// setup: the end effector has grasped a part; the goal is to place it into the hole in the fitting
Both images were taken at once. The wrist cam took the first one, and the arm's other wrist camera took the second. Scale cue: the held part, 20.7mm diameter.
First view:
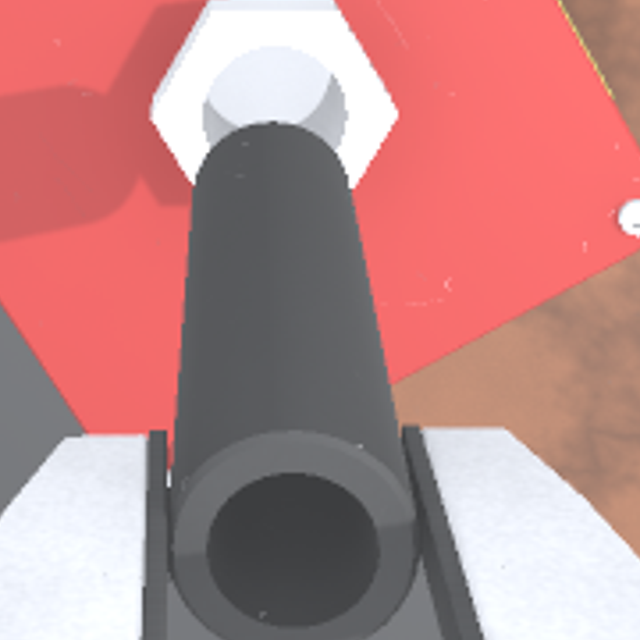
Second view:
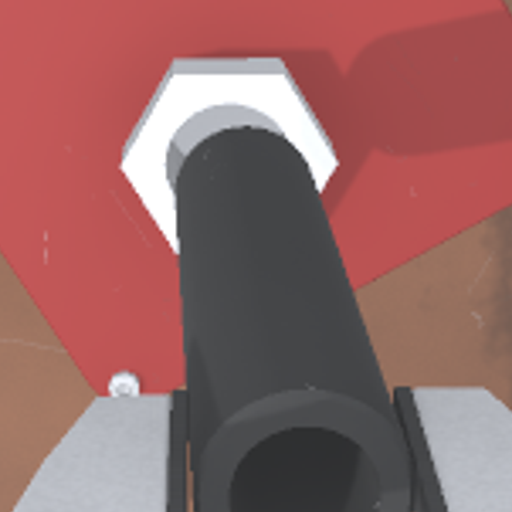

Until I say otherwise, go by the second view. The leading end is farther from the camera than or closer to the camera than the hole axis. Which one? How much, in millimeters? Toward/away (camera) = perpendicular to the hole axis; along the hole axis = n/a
4 mm closer
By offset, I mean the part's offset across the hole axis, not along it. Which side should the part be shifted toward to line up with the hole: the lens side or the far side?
the far side
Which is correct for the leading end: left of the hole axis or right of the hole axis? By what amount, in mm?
2 mm right
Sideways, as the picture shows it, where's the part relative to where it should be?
Too far right
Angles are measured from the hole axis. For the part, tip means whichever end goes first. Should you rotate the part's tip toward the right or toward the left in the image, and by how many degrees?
Toward the right, 2°
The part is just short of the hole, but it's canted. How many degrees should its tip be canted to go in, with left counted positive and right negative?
-2°
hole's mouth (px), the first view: [274, 116]
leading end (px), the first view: [271, 197]
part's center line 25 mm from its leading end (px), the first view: [276, 271]
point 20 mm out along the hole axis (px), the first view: [283, 159]
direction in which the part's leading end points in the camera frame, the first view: [0.03, -0.23, 0.97]
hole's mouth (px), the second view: [229, 165]
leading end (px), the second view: [244, 193]
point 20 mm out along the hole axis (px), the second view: [232, 208]
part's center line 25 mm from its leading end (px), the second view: [257, 257]
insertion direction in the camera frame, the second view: [0.00, -0.22, 0.98]
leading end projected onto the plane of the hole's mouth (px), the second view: [239, 142]
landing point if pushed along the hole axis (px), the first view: [262, 142]
